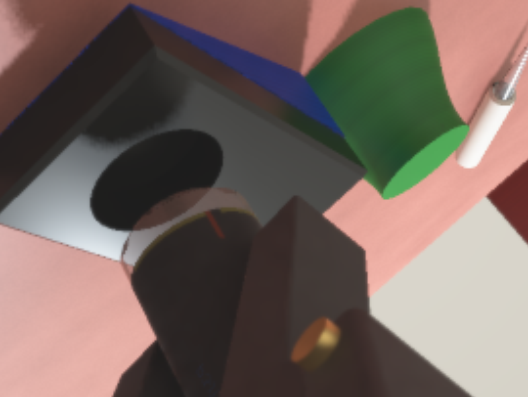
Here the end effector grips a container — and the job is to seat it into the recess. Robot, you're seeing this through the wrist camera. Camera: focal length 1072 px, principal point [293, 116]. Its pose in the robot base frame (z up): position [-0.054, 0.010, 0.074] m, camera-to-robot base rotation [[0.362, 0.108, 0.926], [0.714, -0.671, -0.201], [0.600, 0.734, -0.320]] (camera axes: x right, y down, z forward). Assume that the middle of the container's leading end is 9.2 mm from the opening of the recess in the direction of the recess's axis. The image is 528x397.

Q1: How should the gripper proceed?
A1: It's lined up and straight, so guide it straight in.
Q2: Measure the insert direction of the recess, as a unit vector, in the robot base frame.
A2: [0.28, 0.00, -0.96]
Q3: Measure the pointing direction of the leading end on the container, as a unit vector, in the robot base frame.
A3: [0.29, 0.01, -0.96]
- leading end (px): [180, 226]
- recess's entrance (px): [158, 182]
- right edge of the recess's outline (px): [221, 146]
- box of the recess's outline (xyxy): [90, 129, 223, 231]
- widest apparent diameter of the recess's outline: 145 px
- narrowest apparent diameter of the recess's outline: 84 px
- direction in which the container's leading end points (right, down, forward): [-0.47, -0.68, 0.57]
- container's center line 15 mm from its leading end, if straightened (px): [224, 304]
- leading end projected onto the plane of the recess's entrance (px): [156, 183]
